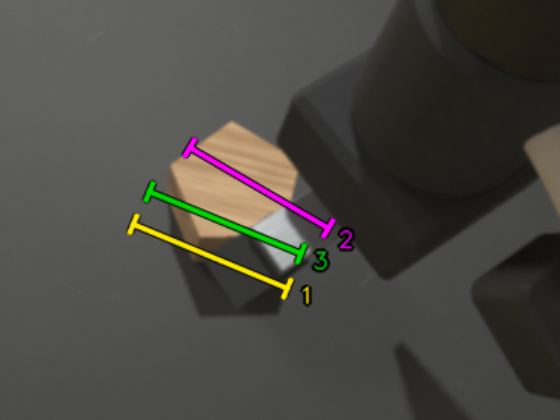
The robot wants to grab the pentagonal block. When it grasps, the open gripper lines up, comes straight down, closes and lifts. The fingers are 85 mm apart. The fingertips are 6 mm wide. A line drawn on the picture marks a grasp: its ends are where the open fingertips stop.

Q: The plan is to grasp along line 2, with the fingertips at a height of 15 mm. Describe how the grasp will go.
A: It's held firmly, and lifts cleanly.
